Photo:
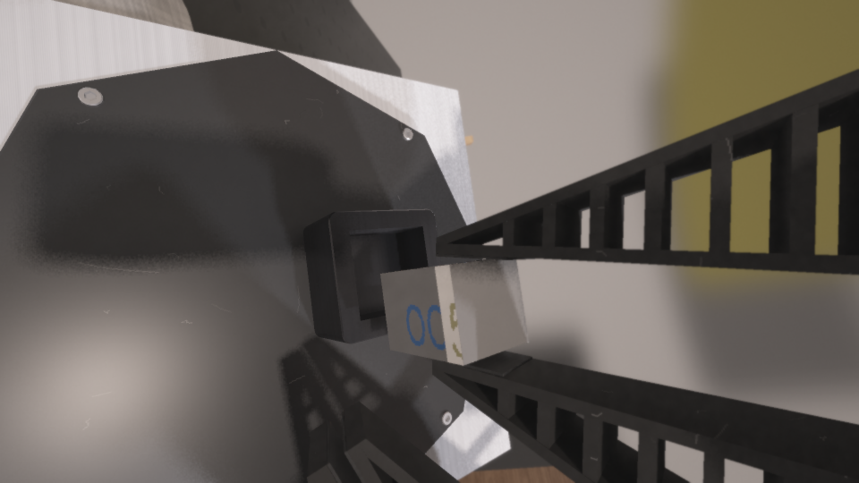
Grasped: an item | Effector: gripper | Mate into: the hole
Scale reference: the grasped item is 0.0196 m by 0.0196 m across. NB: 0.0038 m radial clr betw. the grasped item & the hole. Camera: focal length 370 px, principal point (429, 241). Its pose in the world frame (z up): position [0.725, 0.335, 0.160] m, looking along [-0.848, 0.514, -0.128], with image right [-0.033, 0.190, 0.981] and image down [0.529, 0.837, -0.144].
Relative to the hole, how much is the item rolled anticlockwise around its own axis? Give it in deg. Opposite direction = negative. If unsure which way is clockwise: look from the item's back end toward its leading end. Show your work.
Across its leading end, its midline runs from (411, 269) to (421, 340)
Matched to the hole, that would run from (411, 269) to (421, 340)
So it's rolled about 0°
Final answer: 0
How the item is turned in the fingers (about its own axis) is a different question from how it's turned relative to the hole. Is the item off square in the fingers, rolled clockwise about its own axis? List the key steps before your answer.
Across its leading end, its midline runs from (411, 269) to (421, 340)
Square in the fingers, that would run from (414, 269) to (418, 341)
So it's rolled about 6° anticlockwise
Final answer: no
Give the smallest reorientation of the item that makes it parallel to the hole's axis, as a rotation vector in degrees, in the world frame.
[0, 0, 0]
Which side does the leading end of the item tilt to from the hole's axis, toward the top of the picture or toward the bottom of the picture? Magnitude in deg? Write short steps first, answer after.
Leading end at (416, 304)
20 mm back along its center line: (464, 305)
If it were straight, that would be at (464, 305)
The difference has a component of 0.1 px toward the bottom of the picture
At about 4.42 px/mm, that's 0.1 / 4.42 = 0.0 mm
Its back end leans asin(0.0 / 20) = 0° that way
Final answer: 0 deg
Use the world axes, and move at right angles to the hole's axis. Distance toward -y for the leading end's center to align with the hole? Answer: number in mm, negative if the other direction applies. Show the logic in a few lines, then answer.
Move toward the bottom of the picture ≈ -10.6 mm, along [0.62, 0.78, -0.06]
Move away from the viewer ≈ 3.7 mm, along [-0.51, 0.46, 0.72]
y: -10.6 × 0.78 + 3.7 × 0.46 = -6.6 mm
Final answer: 6.6
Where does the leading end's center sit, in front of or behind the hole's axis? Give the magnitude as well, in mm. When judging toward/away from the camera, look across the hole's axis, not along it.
3.7 mm in front
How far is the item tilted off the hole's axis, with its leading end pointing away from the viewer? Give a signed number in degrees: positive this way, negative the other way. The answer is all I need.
0
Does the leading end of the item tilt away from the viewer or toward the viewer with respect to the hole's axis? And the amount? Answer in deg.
0 deg
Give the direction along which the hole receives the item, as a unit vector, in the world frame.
[-0.59, 0.41, -0.69]
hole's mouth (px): (394, 269)
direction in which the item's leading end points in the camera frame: [-0.58, 0.13, 0.80]
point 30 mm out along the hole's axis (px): (453, 261)
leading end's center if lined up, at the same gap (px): (424, 265)
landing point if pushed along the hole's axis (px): (385, 304)
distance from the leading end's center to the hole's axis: 11.2 mm
